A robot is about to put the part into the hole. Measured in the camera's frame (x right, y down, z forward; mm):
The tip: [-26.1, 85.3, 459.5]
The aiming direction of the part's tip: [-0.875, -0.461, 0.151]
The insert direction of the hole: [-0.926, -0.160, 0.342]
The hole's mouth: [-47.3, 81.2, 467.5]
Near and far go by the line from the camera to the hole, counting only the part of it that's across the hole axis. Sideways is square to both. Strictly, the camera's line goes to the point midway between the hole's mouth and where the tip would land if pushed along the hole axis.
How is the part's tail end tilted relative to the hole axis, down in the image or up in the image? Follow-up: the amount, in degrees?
down, 15°
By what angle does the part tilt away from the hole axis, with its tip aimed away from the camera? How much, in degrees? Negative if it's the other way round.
-14
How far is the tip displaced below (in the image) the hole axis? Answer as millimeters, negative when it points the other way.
0
